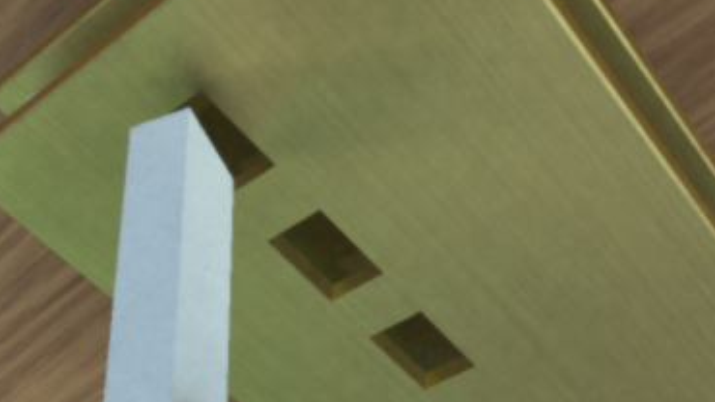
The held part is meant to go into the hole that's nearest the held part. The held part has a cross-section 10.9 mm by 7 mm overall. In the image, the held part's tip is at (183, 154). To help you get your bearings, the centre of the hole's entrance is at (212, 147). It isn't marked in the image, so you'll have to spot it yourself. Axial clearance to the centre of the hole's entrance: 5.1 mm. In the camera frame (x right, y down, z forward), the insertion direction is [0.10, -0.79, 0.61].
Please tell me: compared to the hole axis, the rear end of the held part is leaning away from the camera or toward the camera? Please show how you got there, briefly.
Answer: If it were straight, the held part would be seen about 39° from end-on
It's seen about 41° from end-on
Its rear end leans 41 - 39 = 2° away from the camera, so its tip points toward the camera
Final answer: away
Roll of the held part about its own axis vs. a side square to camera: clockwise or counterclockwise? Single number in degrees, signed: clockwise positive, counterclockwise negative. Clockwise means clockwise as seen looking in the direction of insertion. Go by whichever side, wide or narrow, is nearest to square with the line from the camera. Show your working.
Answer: Across its tip, its midline runs from (154, 163) to (211, 144)
Square to the camera, that would run from (150, 151) to (215, 157)
So it's rolled about 30° counterclockwise
Final answer: -30
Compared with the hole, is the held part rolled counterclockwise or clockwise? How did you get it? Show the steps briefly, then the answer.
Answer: Across its tip, its midline runs from (154, 163) to (211, 144)
Matched to the hole, that would run from (161, 170) to (205, 137)
So it's rolled about 19° clockwise
Final answer: clockwise
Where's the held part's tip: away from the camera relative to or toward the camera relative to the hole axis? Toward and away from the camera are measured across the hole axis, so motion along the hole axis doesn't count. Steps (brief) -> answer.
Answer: Tip at (183, 154), hole at (212, 147)
Gap along the axis ≈ 5.1 mm
Pushed straight in, it lands at (190, 126)
Its miss has a component of 13.5 px toward the camera
Scale that way ≈ 7.13 px/mm
Offset = 13.5 / 7.13 = 1.9 mm
Final answer: toward
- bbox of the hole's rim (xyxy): [147, 90, 276, 199]
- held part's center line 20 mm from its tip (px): (174, 289)
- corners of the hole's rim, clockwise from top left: (147, 128), (201, 90), (276, 165), (222, 199)
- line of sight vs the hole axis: 38 degrees
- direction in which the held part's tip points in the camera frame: [-0.02, -0.83, 0.55]
